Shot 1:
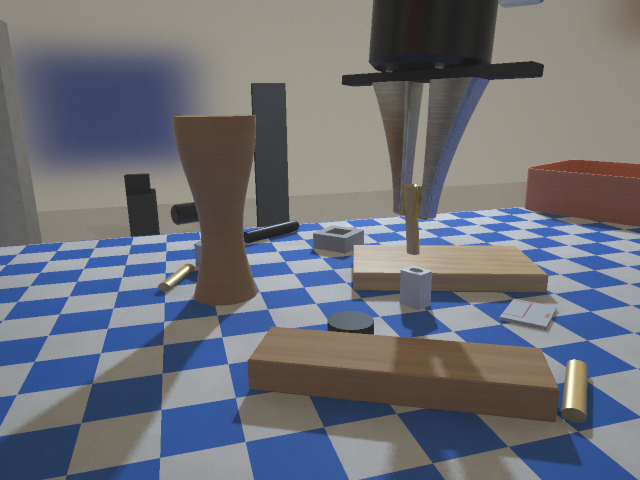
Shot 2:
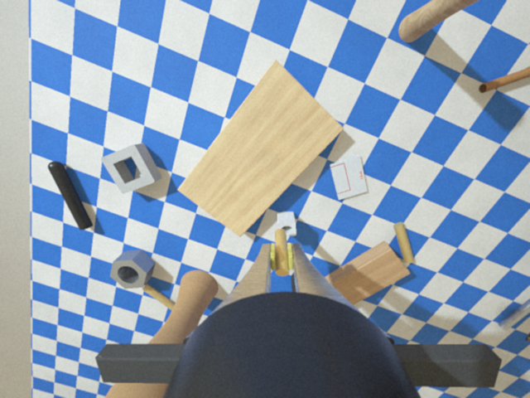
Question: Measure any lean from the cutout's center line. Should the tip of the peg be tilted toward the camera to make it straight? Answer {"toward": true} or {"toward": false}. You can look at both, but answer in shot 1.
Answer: {"toward": true}
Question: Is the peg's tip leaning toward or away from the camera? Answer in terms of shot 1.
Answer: It's leaning away from the camera.
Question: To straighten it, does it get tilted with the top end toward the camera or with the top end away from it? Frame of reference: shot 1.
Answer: Top away
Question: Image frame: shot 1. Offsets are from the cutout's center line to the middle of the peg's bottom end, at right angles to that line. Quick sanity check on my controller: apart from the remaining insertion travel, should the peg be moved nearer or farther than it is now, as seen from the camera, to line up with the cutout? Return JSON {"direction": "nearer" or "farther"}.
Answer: {"direction": "nearer"}
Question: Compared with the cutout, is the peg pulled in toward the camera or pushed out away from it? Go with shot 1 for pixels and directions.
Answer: Pushed out
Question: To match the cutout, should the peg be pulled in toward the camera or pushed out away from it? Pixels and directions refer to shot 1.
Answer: Pulled in
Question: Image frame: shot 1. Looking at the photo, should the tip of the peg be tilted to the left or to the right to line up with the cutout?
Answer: To the left.
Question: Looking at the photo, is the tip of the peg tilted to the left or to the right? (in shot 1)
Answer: To the right.
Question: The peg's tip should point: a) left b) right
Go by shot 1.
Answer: a
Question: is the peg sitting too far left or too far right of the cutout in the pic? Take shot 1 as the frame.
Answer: too far left
